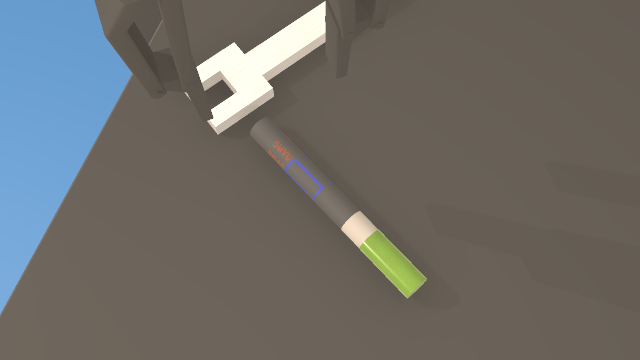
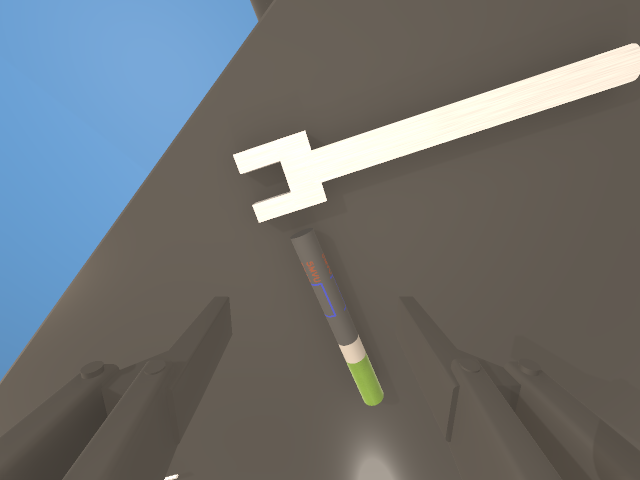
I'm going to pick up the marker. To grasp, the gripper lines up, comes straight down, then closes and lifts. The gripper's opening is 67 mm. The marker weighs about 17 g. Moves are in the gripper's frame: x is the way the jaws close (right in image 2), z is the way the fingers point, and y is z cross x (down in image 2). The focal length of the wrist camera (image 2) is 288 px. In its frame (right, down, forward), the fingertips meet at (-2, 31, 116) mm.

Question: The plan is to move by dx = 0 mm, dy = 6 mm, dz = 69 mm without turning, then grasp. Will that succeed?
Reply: No

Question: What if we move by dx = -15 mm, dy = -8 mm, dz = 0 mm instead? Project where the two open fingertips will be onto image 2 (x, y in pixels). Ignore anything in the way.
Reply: (191, 297) and (361, 297)

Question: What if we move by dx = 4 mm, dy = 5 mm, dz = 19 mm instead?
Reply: (251, 304) and (393, 304)
